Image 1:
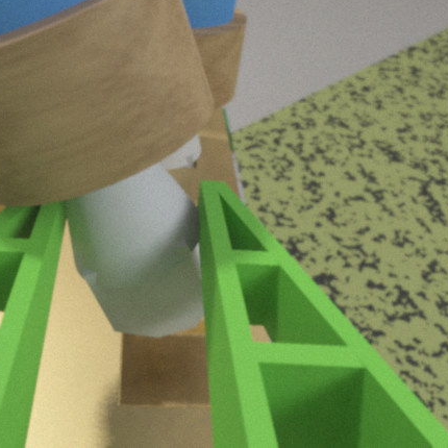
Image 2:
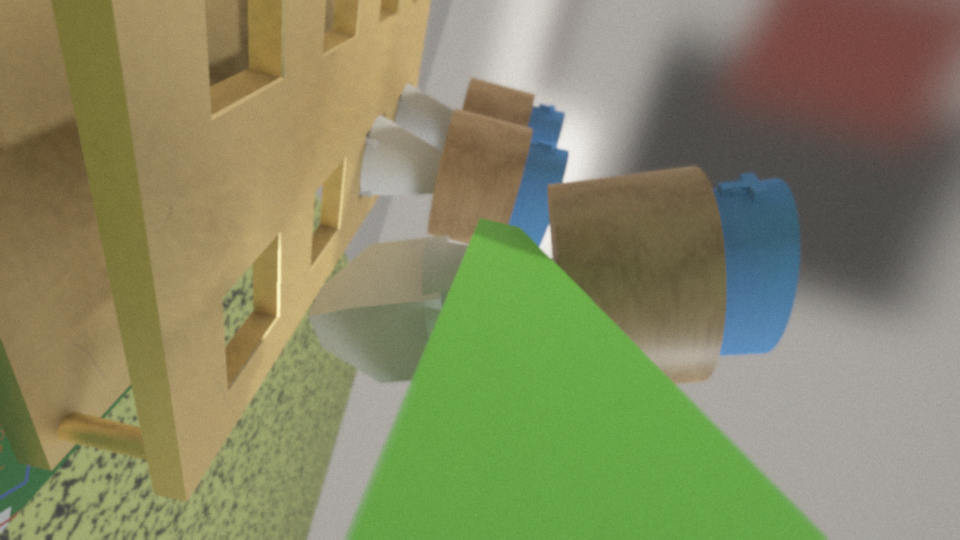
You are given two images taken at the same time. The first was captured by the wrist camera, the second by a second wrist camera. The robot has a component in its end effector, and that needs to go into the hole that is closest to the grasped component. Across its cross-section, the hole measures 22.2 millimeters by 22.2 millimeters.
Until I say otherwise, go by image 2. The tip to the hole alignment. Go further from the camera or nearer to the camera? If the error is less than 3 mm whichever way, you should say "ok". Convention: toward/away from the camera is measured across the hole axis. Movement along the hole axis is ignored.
ok
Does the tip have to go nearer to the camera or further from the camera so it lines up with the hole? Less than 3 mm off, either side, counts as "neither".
neither
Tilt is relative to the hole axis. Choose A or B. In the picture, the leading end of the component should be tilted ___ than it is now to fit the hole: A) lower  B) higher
B
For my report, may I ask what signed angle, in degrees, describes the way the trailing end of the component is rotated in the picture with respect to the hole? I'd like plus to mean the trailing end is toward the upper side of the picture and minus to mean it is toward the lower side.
+19°
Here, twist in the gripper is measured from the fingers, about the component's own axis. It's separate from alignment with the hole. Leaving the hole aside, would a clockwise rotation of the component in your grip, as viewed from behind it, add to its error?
No
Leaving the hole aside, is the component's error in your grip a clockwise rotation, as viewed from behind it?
No
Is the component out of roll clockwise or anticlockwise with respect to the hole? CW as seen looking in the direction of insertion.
Anticlockwise
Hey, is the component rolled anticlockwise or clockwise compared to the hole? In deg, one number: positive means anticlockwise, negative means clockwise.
4
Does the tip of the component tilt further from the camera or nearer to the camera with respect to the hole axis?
Further
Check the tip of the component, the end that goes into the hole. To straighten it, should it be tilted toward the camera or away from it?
Toward the camera
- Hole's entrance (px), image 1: (170, 358)
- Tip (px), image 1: (174, 317)
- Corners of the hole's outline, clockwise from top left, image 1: (123, 316), (214, 319), (224, 407), (119, 403)
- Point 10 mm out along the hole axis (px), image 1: (173, 332)
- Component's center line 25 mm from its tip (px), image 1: (135, 233)
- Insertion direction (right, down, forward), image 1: [-0.03, 0.79, 0.61]
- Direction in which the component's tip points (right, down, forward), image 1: [0.34, 0.79, 0.51]
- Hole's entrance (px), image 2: (255, 308)
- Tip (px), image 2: (321, 317)
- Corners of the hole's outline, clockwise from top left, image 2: (280, 233), (278, 316), (228, 389), (223, 298)
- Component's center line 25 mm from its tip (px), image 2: (443, 305)
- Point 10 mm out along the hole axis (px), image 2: (305, 321)
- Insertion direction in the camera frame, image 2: [-0.97, -0.25, -0.04]
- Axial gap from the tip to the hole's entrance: 12.3 mm
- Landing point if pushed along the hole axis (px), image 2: (260, 302)
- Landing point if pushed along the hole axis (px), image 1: (170, 350)
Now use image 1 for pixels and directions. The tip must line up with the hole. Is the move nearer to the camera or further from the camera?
Nearer
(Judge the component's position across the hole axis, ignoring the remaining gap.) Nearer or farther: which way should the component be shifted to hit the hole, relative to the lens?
Nearer
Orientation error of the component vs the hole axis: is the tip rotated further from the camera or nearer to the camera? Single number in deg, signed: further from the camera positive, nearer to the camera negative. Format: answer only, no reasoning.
-1
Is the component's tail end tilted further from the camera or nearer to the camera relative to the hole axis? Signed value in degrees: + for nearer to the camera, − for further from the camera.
-1
